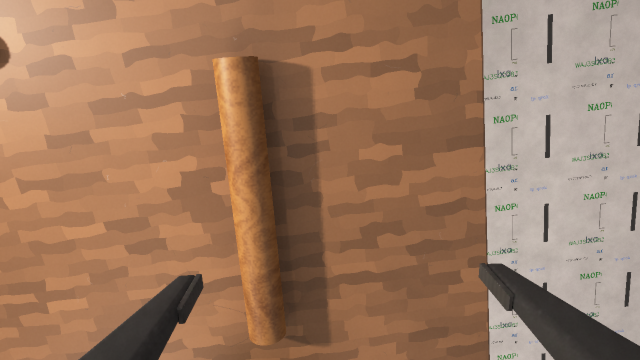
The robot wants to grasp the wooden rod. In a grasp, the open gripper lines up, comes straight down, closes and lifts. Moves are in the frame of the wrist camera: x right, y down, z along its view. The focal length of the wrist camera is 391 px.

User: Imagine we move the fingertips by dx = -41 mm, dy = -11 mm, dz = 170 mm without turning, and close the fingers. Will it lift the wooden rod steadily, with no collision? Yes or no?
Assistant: Yes

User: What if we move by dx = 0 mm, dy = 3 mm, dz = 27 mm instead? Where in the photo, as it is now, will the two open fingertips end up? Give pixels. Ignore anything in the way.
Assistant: [223, 270] and [450, 261]

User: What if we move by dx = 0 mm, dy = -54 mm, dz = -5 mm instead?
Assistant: [197, 110] and [485, 101]

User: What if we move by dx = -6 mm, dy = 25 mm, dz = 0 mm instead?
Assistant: [185, 358] and [460, 347]

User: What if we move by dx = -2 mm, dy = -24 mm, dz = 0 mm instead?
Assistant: [197, 205] and [472, 195]

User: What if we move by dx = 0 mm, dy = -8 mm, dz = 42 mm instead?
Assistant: [232, 237] and [439, 229]
